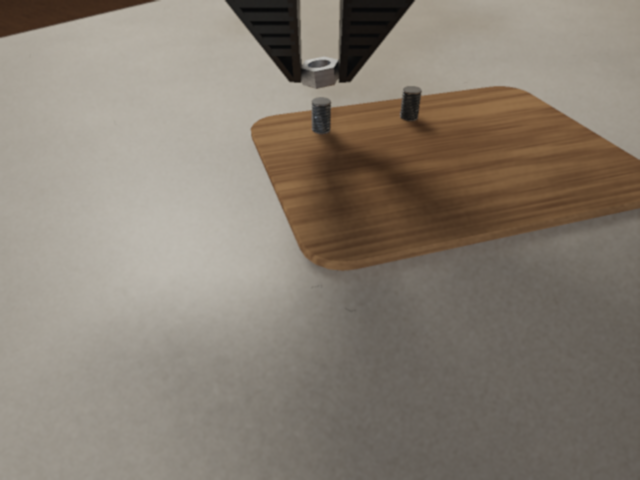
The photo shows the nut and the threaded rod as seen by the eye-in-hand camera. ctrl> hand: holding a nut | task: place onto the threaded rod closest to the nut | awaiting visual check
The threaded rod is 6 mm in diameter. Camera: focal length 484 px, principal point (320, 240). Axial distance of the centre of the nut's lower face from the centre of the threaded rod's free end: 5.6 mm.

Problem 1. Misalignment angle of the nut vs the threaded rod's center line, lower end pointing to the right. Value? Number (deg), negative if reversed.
6.2
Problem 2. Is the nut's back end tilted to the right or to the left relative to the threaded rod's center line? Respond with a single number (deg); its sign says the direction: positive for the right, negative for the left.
-6.2
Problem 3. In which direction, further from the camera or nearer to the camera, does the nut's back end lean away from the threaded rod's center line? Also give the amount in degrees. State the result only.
0.3° nearer
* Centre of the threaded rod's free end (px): (321, 100)
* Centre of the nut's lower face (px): (321, 81)
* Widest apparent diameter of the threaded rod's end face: 20 px
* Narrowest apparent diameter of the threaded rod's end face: 8 px
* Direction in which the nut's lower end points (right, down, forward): [0.11, 0.77, 0.63]
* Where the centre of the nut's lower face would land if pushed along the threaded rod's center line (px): (321, 100)
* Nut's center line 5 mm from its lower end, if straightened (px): (321, 63)
